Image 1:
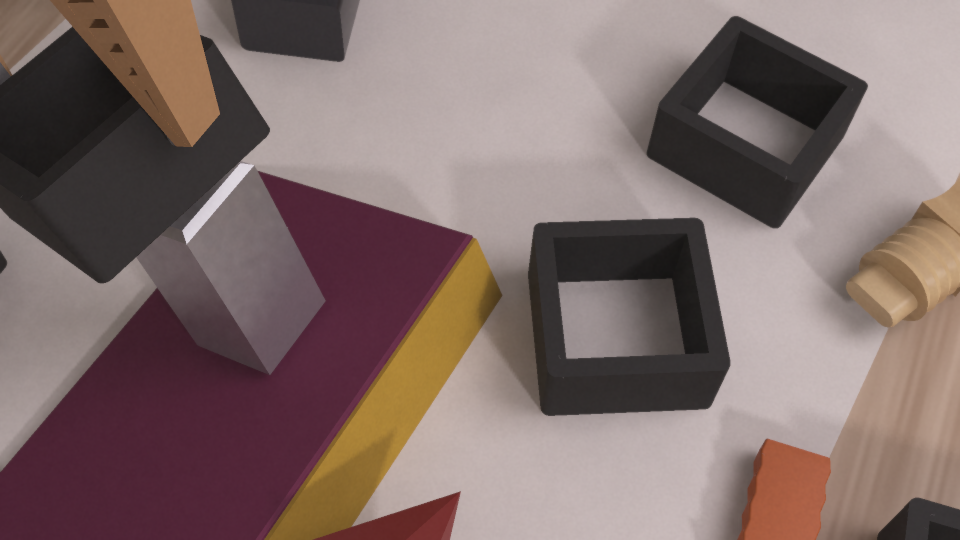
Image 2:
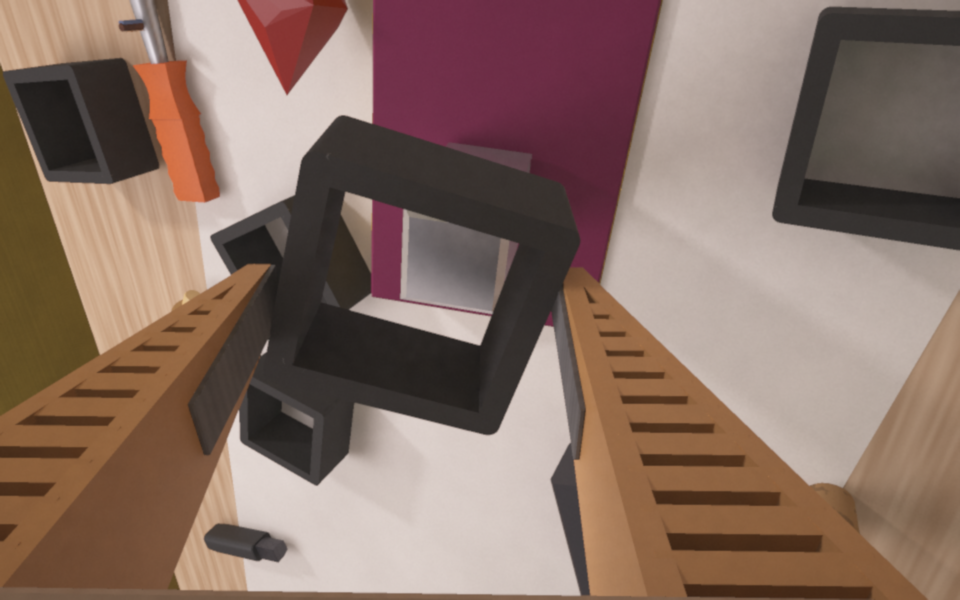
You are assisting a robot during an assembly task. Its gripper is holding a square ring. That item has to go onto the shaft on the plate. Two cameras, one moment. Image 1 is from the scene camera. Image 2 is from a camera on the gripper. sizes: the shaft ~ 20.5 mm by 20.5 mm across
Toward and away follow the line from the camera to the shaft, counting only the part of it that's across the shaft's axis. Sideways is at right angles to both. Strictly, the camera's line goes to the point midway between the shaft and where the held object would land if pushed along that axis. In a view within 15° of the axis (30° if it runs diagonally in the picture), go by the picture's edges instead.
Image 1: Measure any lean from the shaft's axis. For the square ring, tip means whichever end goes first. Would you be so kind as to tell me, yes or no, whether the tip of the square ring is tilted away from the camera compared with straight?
No
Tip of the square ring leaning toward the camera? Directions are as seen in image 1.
Yes
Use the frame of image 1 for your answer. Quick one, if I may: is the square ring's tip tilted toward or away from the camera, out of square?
Toward
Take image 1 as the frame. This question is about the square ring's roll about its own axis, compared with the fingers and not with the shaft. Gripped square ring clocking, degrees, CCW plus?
-17°
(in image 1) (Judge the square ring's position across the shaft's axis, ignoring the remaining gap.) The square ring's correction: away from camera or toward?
Away from the camera.
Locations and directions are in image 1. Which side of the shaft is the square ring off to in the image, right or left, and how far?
Left, 5.1 mm
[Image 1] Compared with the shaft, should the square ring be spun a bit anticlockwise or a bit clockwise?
anticlockwise
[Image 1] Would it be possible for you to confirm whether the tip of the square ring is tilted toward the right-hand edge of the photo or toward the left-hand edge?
It is tilted toward the right-hand edge.
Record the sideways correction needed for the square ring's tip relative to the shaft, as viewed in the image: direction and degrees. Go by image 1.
Left, 5°
